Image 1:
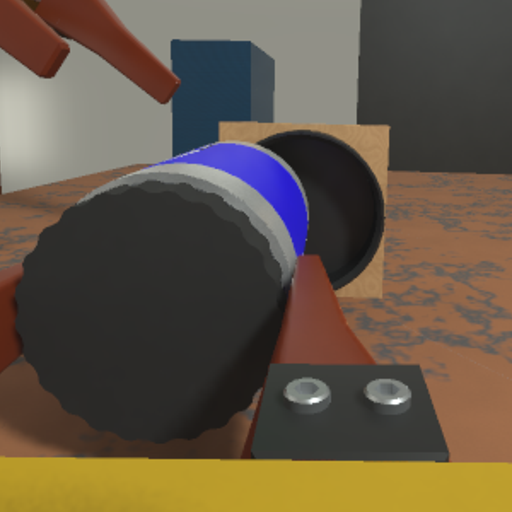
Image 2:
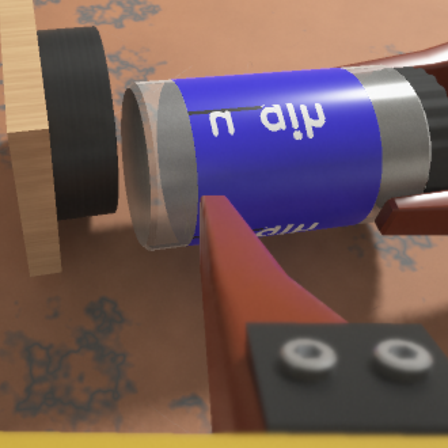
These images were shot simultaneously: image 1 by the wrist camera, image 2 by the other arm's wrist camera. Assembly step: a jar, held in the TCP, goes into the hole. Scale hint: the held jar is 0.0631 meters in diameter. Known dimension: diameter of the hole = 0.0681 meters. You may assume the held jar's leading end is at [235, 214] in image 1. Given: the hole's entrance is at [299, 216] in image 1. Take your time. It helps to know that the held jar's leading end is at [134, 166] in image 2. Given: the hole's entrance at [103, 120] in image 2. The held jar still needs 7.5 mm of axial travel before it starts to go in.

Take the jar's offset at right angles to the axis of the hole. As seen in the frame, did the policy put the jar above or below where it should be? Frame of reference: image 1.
Above
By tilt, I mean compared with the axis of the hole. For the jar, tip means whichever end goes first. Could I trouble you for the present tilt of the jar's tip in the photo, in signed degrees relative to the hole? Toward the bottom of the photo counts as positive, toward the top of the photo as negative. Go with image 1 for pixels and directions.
-2°
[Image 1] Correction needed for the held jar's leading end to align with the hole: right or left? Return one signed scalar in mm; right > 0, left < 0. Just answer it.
+27.3
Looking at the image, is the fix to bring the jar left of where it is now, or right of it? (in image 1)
The fix is to bring it right.
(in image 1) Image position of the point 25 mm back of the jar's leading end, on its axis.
[224, 227]
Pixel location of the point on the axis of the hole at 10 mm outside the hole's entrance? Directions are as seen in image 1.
[298, 220]
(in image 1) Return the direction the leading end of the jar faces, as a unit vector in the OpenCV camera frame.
[0.03, -0.19, 0.98]
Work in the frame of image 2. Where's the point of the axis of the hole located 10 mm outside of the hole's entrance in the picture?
[128, 117]
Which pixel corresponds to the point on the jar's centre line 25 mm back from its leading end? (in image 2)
[198, 160]
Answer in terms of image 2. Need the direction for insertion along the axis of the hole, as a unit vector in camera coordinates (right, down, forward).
[-0.98, 0.11, -0.19]
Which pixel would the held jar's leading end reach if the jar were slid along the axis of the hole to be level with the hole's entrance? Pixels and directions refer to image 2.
[114, 168]
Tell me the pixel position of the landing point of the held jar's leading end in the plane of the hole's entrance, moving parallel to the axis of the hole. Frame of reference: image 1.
[238, 211]
